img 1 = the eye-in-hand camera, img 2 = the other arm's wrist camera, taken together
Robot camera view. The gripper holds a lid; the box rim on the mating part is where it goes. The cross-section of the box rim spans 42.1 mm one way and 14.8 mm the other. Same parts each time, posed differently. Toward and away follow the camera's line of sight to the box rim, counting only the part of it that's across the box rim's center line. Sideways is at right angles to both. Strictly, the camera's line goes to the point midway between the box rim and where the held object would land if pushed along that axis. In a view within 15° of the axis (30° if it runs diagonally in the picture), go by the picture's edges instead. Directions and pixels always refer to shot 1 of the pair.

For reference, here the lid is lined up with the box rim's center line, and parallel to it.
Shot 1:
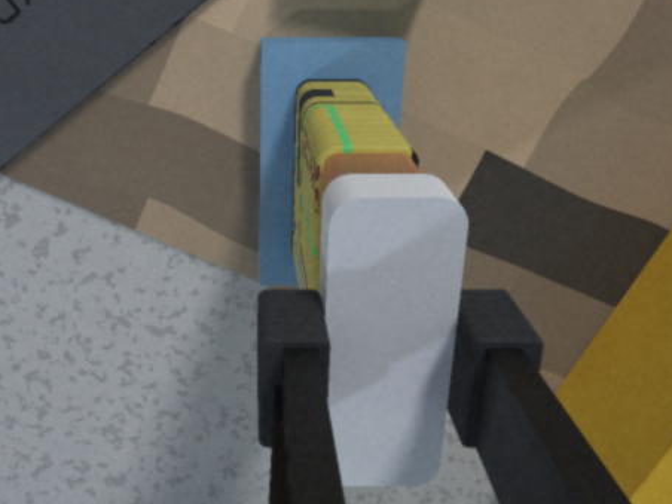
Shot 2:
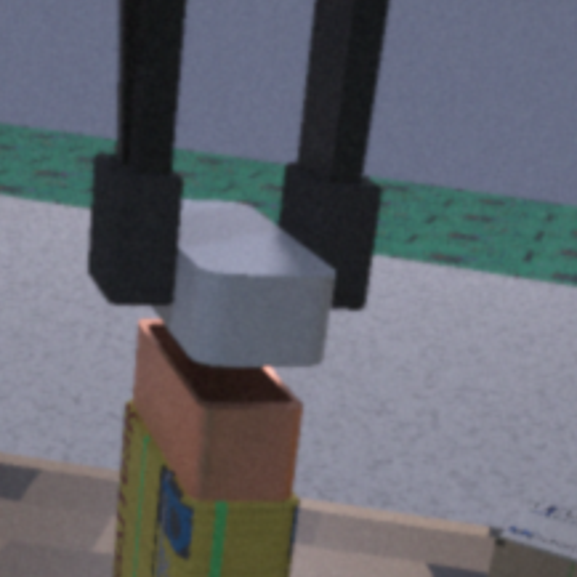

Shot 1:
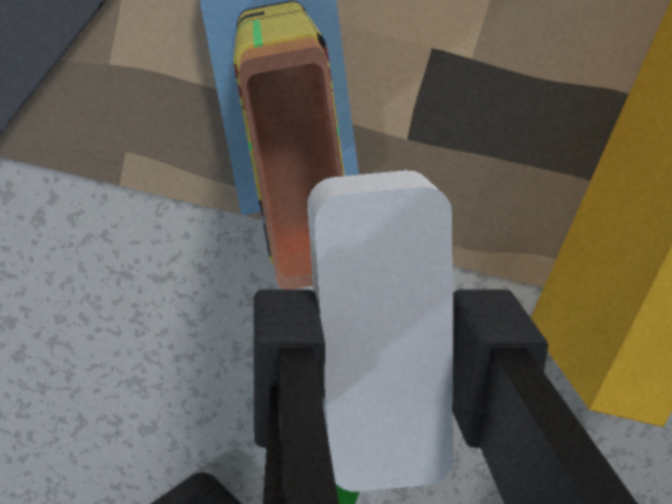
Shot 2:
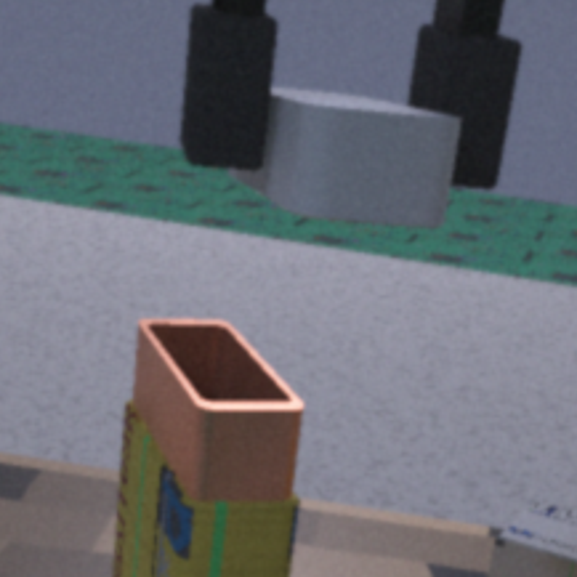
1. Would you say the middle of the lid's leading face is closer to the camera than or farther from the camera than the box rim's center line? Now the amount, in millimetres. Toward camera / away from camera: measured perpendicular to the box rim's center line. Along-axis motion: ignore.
farther, 17.9 mm
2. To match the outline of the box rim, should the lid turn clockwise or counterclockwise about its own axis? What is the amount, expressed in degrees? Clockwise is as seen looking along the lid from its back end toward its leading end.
counterclockwise, 5 deg
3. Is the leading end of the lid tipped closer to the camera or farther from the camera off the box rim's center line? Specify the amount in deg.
farther, 4 deg
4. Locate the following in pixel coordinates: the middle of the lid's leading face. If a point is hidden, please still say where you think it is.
(374,320)
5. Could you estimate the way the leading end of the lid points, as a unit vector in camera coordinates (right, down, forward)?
[-0.02, -0.37, 0.93]

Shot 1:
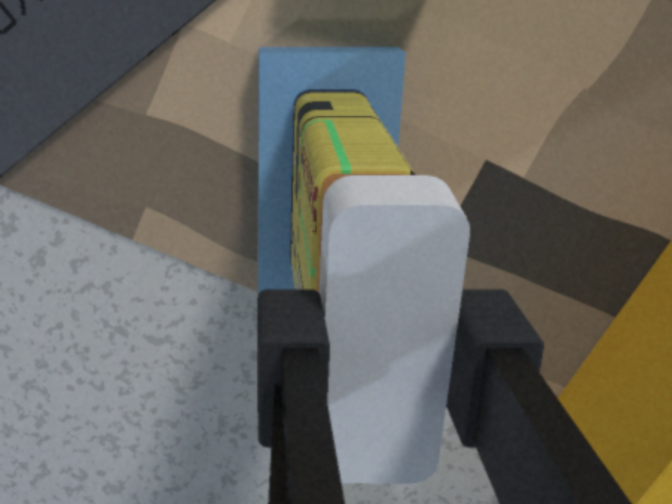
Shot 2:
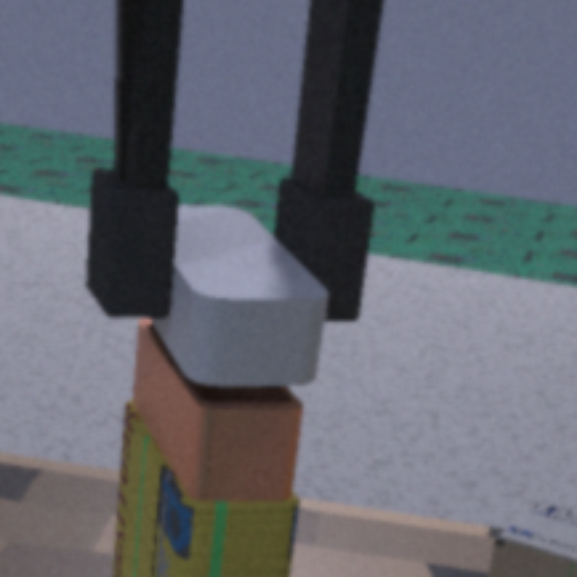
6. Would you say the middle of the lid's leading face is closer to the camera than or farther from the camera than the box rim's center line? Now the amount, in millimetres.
closer, 2.8 mm
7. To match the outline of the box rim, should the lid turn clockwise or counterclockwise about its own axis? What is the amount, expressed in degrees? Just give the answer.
0 deg
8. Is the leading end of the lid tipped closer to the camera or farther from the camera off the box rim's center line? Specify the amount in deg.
closer, 3 deg
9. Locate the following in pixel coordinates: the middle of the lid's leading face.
(377,317)
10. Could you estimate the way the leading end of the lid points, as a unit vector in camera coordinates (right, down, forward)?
[0.01, -0.49, 0.87]
